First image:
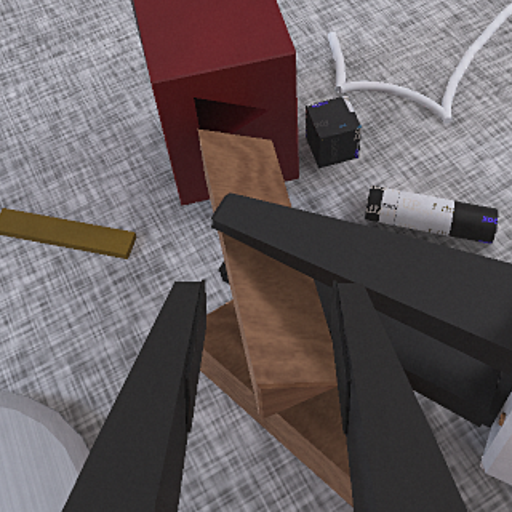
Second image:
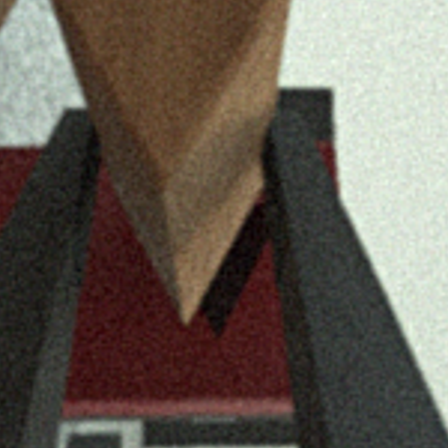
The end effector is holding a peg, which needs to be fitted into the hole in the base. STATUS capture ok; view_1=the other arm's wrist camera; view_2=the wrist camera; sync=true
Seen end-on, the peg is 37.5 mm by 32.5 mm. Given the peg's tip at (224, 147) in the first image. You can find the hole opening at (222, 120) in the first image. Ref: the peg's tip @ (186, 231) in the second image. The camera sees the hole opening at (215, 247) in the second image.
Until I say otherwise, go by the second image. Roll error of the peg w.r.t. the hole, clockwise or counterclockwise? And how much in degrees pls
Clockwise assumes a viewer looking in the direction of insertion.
clockwise, 1°
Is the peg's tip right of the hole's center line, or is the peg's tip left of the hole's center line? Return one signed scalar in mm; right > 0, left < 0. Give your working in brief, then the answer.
Leading end at (186, 231), hole at (215, 247)
Gap along the axis ≈ 10.0 mm
Pushed straight in, it lands at (186, 240)
Its miss has a component of 28.9 px left
Scale that way ≈ 3.89 px/mm
Offset = 28.9 / 3.89 = 7.4 mm
So: -7.4
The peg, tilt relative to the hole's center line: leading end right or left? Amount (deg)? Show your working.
Leading end at (186, 231)
50 mm back along its center line: (180, 174)
If it were straight, that would be at (187, 177)
The difference has a component of 7.0 px left
At about 4.98 px/mm, that's 7.0 / 4.98 = 1.4 mm
Its tail end leans asin(1.4 / 50) = 2° that way, so its leading end points right
So: right, 2°
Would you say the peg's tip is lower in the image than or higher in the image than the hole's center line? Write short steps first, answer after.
Leading end at (186, 231), hole at (215, 247)
Gap along the axis ≈ 10.0 mm
Pushed straight in, it lands at (186, 240)
Its miss has a component of 7.1 px up in the image
Scale that way ≈ 4.03 px/mm
Offset = 7.1 / 4.03 = 1.8 mm
So: higher
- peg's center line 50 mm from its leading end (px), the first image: (248, 241)
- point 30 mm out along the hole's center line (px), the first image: (237, 171)
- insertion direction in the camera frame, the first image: [-0.25, -0.75, 0.61]
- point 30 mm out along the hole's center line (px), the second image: (219, 220)
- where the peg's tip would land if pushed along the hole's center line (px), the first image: (220, 131)
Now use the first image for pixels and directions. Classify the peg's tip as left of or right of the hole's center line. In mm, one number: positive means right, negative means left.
-2.4
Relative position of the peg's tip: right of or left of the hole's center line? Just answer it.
left
